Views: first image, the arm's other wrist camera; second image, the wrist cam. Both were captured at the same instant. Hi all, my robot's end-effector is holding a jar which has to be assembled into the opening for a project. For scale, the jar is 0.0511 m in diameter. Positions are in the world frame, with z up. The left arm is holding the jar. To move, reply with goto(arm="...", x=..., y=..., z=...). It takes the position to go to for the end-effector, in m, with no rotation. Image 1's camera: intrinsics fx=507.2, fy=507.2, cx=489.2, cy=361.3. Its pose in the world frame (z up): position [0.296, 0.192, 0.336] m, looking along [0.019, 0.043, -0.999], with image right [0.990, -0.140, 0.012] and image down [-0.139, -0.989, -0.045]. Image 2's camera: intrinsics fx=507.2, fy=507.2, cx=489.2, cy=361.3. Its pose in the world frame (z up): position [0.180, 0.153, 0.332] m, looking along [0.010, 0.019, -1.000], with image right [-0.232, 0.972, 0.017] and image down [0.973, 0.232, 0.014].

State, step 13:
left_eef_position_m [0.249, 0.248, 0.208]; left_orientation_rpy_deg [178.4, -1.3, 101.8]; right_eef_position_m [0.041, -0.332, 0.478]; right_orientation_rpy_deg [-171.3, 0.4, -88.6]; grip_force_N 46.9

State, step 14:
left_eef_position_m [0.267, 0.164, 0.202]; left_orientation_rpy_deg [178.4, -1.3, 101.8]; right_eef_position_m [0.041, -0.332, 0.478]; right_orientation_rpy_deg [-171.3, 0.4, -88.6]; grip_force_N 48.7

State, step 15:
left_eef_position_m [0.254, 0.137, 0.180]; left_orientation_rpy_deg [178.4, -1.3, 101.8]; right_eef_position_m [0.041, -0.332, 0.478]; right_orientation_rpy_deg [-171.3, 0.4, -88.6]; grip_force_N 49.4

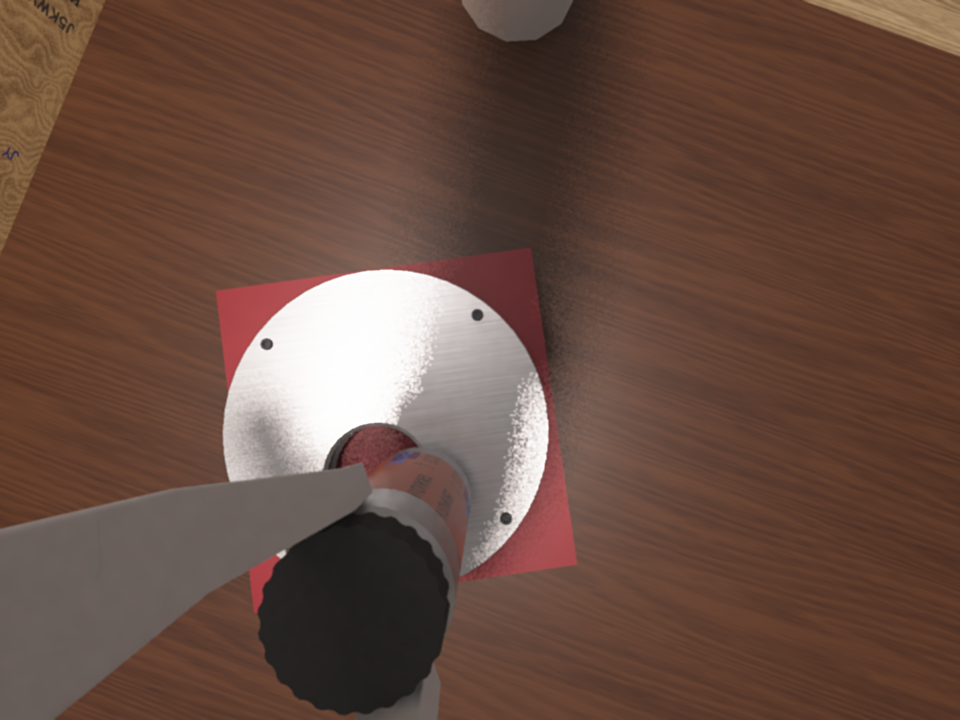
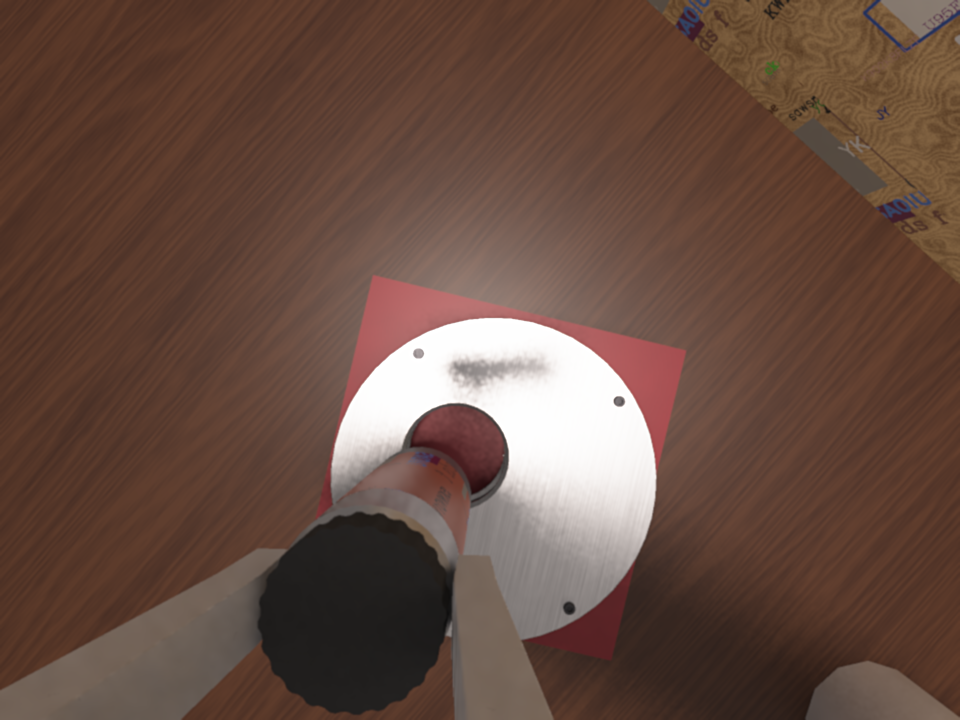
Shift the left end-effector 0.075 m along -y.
goto(arm="left", x=0.254, y=0.062, z=0.180)
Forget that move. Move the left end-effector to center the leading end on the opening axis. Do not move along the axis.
goto(arm="left", x=0.232, y=0.149, z=0.180)
